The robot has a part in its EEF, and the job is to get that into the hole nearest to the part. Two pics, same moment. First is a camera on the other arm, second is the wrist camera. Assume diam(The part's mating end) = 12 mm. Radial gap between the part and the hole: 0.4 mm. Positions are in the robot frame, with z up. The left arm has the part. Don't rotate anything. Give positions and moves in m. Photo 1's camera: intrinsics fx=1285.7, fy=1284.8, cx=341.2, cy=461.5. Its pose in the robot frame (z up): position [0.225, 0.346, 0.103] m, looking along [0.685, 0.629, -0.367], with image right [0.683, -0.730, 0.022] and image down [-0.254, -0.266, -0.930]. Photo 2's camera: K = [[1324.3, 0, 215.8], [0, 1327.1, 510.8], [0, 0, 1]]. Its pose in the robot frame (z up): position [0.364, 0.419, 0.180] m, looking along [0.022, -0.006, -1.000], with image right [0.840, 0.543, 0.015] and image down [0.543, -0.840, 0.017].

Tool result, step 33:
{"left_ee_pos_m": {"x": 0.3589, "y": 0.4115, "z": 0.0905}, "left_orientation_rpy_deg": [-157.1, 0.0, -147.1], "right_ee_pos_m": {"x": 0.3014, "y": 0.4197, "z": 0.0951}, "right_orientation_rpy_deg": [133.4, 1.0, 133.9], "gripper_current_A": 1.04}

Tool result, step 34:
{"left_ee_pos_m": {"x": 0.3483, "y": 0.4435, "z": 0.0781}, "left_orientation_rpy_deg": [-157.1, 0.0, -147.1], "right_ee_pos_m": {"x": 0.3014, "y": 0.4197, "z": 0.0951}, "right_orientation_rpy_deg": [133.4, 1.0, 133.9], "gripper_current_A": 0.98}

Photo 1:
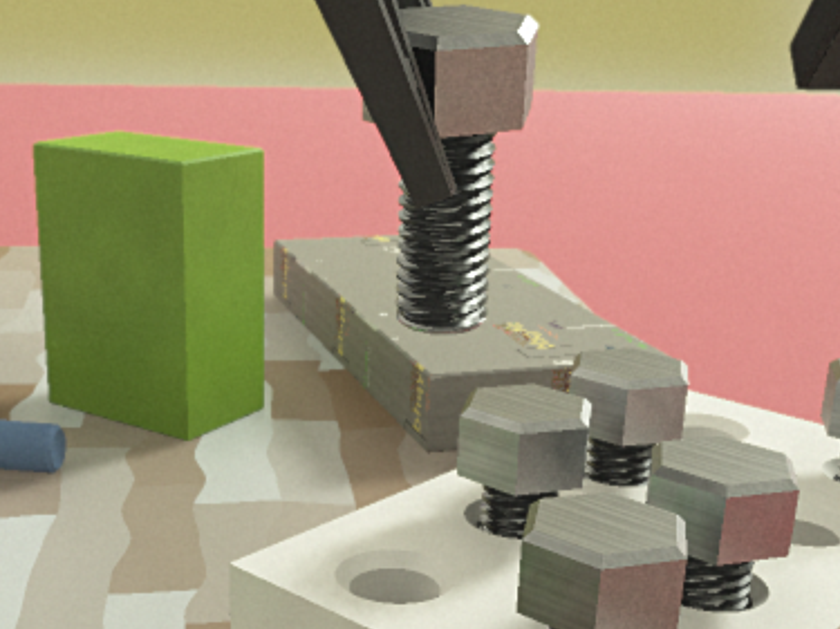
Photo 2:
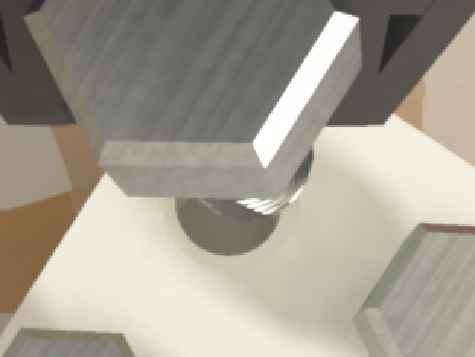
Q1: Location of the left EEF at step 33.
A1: {"x": 0.3589, "y": 0.4115, "z": 0.0905}
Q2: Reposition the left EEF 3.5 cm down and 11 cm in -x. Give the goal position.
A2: {"x": 0.2383, "y": 0.4435, "z": 0.0431}
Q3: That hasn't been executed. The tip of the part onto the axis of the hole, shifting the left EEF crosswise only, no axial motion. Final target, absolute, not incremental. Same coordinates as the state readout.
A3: {"x": 0.3452, "y": 0.4467, "z": 0.0781}
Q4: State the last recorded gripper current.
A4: 0.98 A
